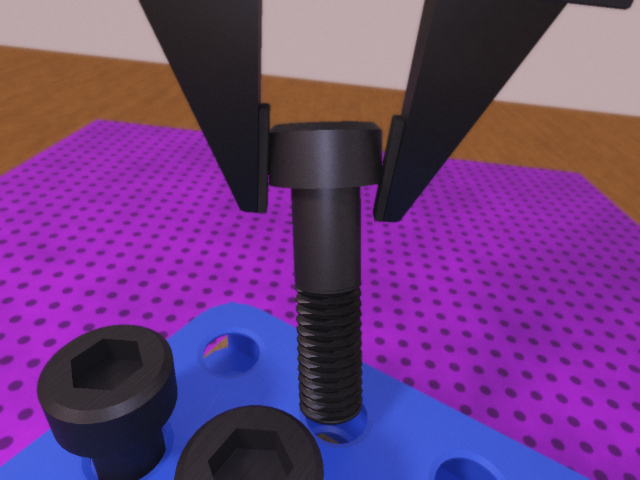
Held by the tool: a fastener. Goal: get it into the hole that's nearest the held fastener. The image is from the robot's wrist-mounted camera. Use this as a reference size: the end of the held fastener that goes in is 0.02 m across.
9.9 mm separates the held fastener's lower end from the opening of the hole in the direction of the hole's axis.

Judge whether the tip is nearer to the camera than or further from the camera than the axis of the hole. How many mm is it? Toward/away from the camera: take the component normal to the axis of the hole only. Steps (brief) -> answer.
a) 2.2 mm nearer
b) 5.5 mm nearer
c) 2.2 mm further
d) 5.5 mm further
Tip at [330, 406], hole at [336, 412]
Gap along the axis ≈ 9.9 mm
Pushed straight in, it lands at [327, 425]
Its miss has a component of 14.8 px nearer to the camera
Scale that way ≈ 2.68 px/mm
Offset = 14.8 / 2.68 = 5.5 mm
Answer: b

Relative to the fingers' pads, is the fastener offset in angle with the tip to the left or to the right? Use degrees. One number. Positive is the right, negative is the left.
6

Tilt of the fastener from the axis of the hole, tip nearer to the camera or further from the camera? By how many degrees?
nearer, 19°

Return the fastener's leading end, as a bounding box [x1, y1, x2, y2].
[302, 390, 359, 425]

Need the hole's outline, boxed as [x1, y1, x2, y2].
[305, 385, 367, 441]

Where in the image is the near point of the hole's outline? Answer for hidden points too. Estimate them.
[331, 441]

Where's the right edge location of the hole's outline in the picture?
[367, 419]

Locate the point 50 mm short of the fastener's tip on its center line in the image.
[327, 251]

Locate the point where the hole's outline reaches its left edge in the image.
[305, 405]

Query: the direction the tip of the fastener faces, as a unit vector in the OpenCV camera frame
[0.03, 0.97, 0.22]

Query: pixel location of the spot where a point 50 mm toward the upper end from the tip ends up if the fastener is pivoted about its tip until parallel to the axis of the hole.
[352, 281]

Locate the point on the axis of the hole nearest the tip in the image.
[340, 393]
